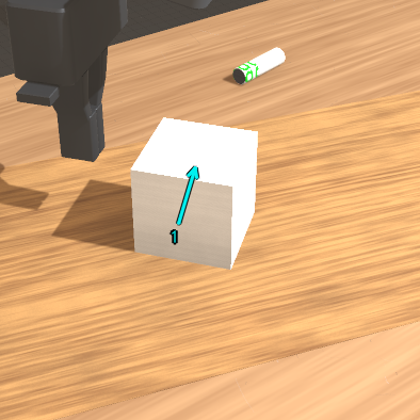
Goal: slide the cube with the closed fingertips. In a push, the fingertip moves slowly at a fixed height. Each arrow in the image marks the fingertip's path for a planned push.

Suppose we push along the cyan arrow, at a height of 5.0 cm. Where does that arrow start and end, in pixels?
From (178, 223) to (195, 168)

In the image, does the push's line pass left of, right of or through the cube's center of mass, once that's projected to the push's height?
Through it

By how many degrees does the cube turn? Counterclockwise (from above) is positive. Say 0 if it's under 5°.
0
